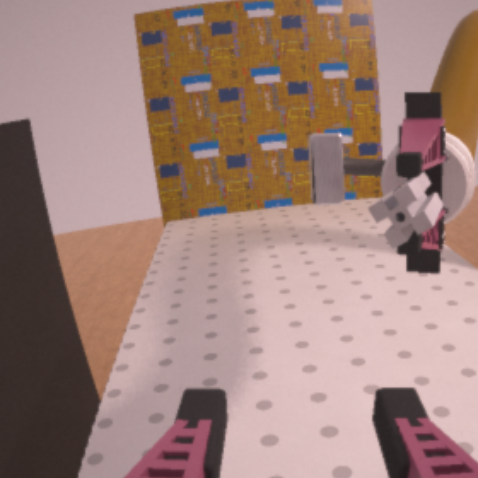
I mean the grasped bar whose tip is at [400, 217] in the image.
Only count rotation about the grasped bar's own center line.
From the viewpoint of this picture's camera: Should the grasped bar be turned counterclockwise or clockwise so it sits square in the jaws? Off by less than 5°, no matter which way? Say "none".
clockwise
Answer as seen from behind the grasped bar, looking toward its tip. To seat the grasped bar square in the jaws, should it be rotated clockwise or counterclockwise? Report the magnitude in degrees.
counterclockwise, 32°
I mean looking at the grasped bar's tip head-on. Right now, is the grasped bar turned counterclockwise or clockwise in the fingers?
counterclockwise
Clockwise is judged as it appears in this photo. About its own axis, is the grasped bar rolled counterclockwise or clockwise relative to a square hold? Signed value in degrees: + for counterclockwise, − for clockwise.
32
